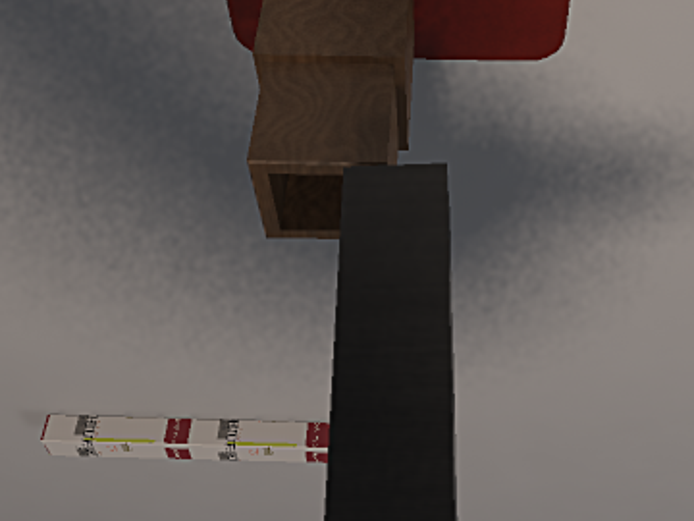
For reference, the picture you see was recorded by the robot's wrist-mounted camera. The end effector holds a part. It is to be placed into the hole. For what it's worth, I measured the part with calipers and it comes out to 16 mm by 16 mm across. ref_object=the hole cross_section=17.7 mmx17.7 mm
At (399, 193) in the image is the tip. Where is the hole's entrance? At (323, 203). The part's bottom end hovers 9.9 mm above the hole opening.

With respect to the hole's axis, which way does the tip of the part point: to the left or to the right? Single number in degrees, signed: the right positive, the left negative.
-2.3

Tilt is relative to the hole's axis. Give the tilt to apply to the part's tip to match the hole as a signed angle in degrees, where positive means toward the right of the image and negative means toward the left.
+2.3°

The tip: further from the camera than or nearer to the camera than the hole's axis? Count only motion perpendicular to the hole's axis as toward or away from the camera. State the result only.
Nearer

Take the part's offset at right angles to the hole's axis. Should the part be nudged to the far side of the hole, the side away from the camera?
Yes

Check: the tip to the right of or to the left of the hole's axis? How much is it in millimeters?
Right, 13 mm

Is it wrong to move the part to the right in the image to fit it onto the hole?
Yes

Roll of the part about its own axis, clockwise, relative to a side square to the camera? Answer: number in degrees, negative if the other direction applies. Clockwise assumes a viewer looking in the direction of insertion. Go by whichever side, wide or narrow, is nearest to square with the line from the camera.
-4.6

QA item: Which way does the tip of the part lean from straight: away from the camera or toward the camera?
The tip leans 2.3° toward the camera.

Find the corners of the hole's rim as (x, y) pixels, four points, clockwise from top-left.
(267, 173), (369, 175), (374, 231), (280, 230)

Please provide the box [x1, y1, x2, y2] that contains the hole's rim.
[267, 173, 374, 231]

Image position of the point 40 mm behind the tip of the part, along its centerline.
(395, 438)

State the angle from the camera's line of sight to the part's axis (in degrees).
56.9 degrees

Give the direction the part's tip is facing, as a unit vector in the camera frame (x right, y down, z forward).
[-0.04, -0.80, 0.60]

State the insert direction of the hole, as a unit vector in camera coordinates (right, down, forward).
[-0.01, -0.77, 0.64]

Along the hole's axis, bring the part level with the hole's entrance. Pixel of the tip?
(402, 144)
